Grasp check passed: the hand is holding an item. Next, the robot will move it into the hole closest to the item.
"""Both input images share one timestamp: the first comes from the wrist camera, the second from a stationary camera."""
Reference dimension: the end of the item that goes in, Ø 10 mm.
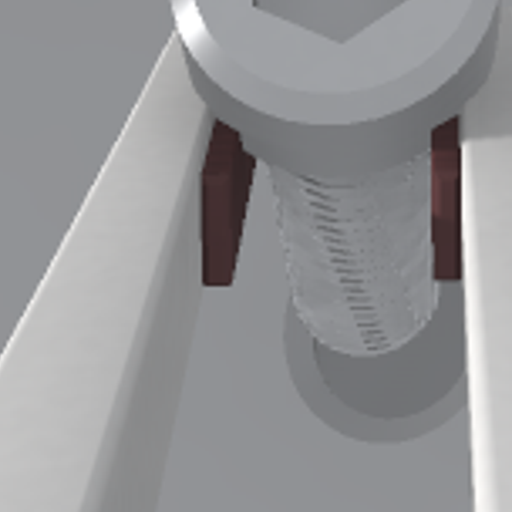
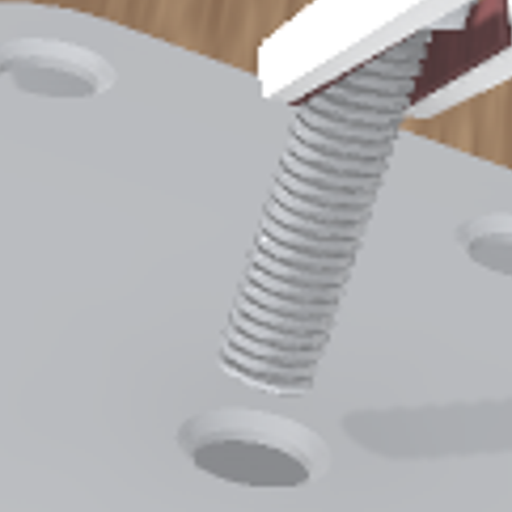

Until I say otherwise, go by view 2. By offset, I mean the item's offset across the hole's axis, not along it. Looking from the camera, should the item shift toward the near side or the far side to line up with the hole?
Near side
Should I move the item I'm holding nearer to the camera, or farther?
I should move it nearer.
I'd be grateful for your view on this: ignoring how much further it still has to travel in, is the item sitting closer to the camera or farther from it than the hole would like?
farther
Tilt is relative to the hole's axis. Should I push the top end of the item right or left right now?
Left
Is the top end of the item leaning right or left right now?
Right
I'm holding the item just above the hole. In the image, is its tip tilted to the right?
No
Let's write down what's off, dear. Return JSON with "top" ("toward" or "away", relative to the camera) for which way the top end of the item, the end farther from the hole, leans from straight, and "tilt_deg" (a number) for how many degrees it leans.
{"top": "away", "tilt_deg": 8}
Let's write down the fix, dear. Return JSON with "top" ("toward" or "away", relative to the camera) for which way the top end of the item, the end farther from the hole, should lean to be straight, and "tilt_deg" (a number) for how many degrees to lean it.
{"top": "toward", "tilt_deg": 8}
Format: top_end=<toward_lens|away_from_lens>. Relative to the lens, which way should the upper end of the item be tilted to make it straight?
top_end=toward_lens
